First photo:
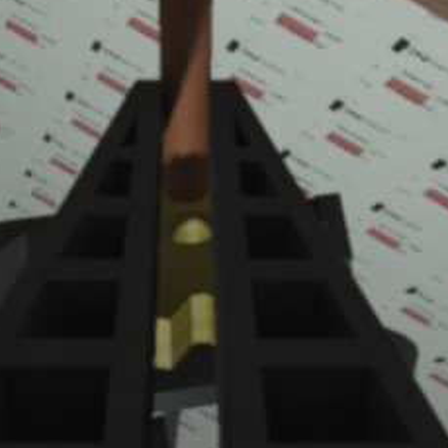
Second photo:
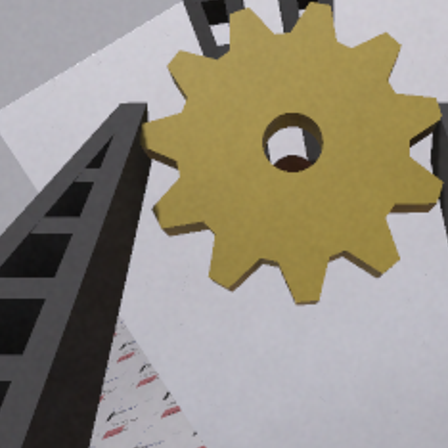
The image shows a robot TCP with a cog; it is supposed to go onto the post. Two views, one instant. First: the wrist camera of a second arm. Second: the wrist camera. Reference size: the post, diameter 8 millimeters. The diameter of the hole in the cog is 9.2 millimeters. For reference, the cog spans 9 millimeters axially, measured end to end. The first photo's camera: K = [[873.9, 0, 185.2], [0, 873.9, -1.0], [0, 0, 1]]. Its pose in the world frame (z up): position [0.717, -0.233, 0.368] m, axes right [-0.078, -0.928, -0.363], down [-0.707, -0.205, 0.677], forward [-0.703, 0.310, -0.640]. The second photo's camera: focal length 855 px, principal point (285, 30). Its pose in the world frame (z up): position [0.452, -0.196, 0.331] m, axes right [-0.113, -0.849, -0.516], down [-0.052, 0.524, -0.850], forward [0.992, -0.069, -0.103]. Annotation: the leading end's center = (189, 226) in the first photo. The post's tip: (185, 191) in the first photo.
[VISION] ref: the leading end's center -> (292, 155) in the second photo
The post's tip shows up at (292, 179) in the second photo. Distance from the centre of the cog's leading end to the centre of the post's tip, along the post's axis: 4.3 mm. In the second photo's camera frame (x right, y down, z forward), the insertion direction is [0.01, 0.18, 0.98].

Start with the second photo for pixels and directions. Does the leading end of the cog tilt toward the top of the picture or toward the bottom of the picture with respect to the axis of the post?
down
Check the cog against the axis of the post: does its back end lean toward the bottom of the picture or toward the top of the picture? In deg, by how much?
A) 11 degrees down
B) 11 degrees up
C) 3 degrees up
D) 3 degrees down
B
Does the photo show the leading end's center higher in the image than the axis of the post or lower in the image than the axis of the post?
higher
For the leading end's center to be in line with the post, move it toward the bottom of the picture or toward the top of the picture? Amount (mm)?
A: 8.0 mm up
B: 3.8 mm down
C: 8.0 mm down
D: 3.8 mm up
B
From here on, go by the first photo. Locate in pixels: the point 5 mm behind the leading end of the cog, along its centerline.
(190, 251)
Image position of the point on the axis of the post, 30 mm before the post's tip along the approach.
(185, 311)
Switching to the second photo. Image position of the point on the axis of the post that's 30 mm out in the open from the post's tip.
(293, 178)
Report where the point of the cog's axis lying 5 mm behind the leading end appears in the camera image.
(292, 147)
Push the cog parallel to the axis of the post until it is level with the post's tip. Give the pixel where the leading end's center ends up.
(292, 155)
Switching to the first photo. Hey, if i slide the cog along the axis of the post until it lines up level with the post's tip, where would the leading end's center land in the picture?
(189, 207)
